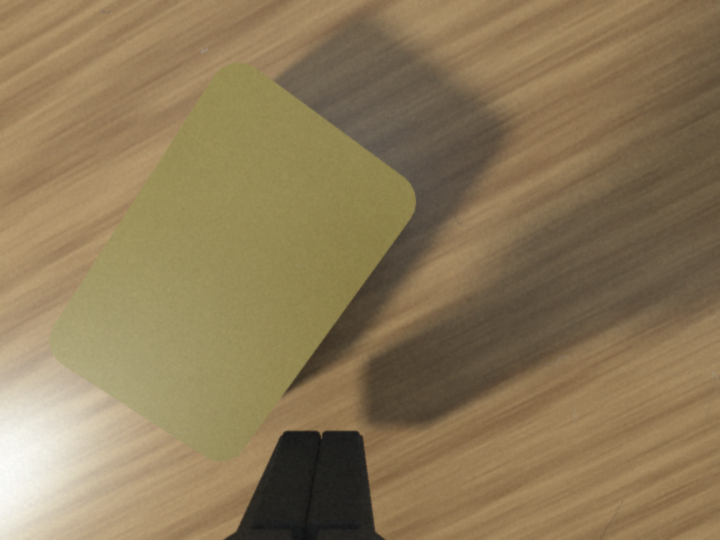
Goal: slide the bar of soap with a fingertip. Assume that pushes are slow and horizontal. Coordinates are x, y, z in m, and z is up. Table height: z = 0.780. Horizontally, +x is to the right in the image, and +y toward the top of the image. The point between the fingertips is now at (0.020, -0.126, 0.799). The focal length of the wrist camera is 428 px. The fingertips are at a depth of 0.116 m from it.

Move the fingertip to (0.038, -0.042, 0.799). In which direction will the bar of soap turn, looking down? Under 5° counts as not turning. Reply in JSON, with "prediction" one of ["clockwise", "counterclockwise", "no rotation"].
{"prediction": "counterclockwise"}

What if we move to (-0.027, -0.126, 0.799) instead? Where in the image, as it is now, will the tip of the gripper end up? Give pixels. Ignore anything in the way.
(150, 469)

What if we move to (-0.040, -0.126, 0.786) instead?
(125, 445)

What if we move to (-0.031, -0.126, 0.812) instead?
(105, 502)

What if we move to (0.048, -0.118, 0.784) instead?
(420, 417)
